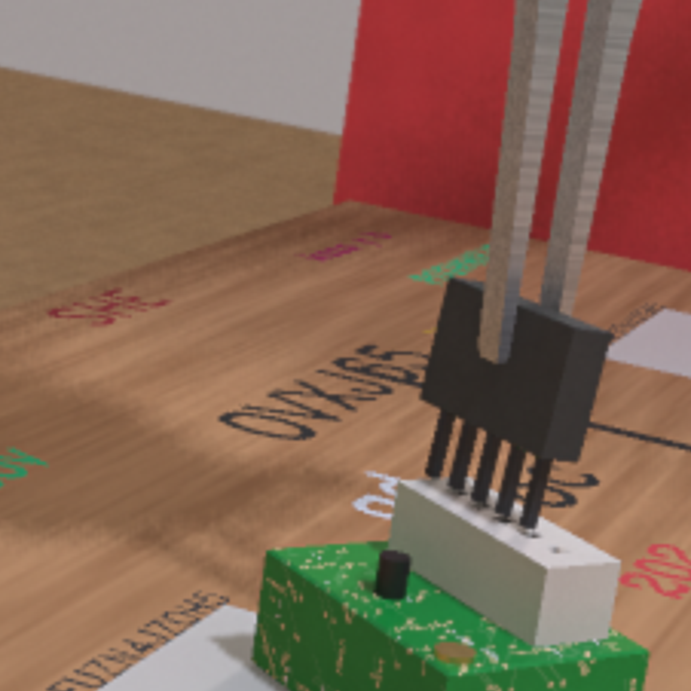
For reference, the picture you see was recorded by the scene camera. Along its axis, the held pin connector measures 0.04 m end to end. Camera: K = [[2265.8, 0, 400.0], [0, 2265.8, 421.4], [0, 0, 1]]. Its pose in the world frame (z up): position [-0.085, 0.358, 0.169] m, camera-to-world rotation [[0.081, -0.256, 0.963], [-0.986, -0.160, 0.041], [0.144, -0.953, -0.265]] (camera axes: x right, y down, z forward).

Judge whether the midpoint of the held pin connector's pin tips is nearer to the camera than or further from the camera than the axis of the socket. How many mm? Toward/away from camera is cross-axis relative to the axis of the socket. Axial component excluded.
Further, 7 mm
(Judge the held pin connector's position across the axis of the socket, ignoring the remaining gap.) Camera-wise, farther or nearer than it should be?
Farther
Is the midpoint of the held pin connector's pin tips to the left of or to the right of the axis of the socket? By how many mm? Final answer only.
Left, 6 mm
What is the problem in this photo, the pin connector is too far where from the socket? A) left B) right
A
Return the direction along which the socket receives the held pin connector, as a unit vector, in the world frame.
[0.00, 0.00, -1.00]
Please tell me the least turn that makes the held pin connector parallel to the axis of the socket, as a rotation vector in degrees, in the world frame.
[-5, -5, 0]
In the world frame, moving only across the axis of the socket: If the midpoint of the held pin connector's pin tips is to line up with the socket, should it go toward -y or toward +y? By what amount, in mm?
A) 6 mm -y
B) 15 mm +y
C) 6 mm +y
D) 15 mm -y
A
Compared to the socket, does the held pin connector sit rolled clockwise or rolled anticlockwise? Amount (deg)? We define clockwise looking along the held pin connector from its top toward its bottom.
Clockwise, 0.6 degrees
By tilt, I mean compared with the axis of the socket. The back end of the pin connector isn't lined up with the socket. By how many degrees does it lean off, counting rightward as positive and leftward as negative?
+4.7°
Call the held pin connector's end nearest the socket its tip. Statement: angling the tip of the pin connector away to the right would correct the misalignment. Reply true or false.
true
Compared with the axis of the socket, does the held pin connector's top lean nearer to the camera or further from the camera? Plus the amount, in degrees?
Further, 5.4 degrees
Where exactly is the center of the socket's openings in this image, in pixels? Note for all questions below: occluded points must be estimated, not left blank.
(505, 519)
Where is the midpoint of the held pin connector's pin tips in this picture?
(478, 501)
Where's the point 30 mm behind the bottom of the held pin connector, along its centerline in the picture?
(515, 351)
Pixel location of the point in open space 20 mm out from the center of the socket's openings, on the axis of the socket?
(522, 419)
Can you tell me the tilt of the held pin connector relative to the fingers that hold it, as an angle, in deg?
7.1 degrees
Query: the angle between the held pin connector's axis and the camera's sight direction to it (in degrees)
78.3 degrees
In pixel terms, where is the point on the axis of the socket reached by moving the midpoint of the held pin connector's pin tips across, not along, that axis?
(506, 516)
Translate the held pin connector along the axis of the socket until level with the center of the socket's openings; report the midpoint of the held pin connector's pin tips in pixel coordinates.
(477, 504)
